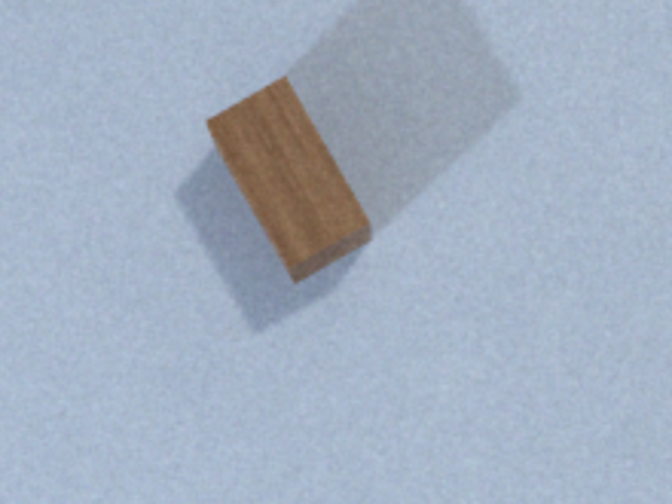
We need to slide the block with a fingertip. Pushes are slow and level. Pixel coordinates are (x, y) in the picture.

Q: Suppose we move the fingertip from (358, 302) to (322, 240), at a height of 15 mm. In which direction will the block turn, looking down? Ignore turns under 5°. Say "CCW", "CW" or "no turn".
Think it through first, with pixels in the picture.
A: In the picture, it goes mostly up.
The center of mass is at (290, 182).
The push's line passes through the center of mass.
Pushing up, through the center of mass, slides it with almost no turn.
Answer: no turn
